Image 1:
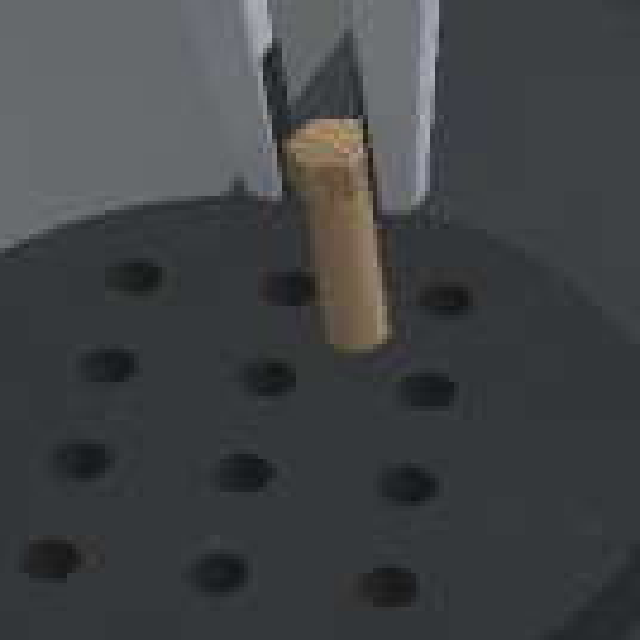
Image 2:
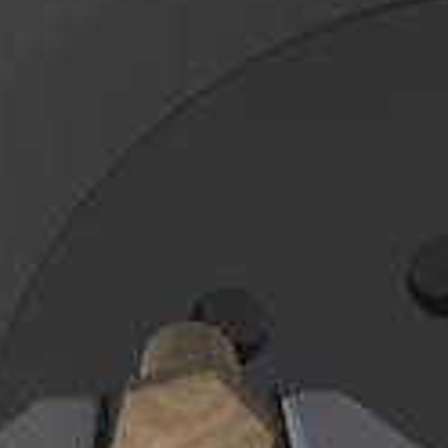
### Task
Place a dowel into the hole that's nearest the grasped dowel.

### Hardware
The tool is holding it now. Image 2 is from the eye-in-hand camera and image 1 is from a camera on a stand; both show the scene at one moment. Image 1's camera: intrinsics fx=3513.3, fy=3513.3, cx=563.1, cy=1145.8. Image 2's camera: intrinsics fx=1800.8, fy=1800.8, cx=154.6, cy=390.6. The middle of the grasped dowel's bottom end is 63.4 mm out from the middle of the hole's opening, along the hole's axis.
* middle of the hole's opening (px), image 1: (387, 586)
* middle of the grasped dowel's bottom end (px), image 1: (359, 339)
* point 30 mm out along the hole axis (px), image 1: (384, 464)
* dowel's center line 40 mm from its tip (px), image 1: (329, 141)
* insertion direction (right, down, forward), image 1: [-0.02, 0.65, 0.76]
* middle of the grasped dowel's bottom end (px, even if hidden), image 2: (189, 364)
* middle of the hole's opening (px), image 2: (229, 327)
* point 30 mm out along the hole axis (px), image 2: (209, 368)
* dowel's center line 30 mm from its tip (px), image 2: (191, 429)
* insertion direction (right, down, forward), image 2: [0.13, -0.22, 0.97]
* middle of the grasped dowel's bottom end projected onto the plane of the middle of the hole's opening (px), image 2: (236, 277)
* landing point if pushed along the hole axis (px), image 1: (367, 609)
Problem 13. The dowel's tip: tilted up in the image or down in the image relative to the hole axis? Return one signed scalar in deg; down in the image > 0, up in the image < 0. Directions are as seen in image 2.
-0.5
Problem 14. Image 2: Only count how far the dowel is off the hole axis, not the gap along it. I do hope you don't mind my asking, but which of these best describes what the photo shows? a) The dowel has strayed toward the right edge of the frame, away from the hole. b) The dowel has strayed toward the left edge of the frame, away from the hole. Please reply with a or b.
a
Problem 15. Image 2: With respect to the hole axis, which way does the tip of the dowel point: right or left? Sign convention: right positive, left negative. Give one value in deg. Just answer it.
-6.6
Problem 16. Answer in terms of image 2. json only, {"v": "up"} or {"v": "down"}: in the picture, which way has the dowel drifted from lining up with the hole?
{"v": "up"}
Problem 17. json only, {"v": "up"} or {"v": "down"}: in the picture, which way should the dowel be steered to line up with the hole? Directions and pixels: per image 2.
{"v": "down"}
